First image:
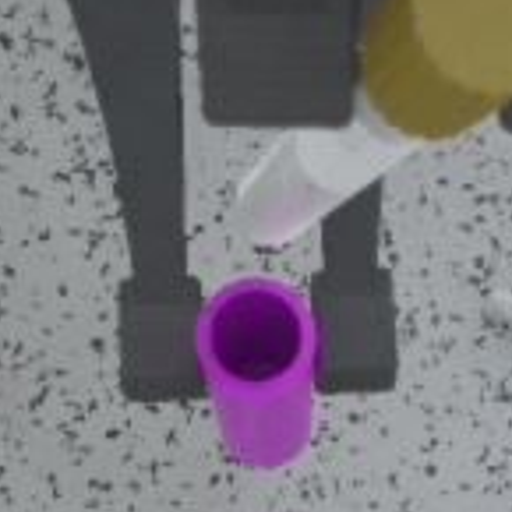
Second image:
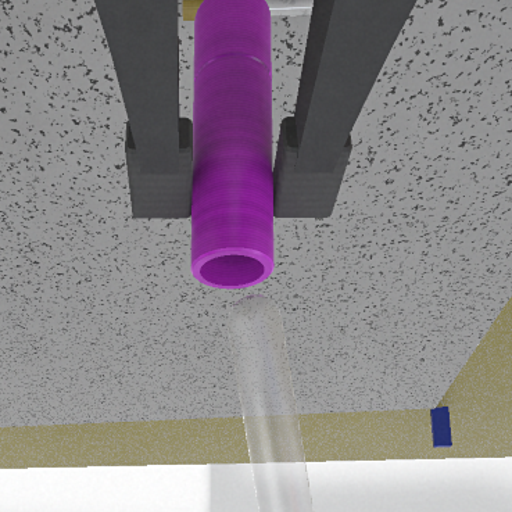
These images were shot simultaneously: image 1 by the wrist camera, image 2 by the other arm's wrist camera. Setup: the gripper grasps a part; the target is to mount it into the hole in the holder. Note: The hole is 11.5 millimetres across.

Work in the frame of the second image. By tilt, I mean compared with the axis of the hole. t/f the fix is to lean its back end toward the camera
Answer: true

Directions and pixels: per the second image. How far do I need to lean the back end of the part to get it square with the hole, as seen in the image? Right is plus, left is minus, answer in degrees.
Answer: -10°

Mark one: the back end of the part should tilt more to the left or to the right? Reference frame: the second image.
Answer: left

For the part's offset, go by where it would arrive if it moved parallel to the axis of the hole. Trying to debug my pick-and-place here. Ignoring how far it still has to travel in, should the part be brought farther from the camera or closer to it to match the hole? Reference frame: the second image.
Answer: Farther

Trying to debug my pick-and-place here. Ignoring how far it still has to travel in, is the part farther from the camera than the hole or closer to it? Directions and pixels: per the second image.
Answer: Closer

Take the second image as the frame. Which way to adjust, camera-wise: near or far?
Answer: Far.

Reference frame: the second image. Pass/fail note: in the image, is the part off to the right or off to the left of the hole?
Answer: Off to the right
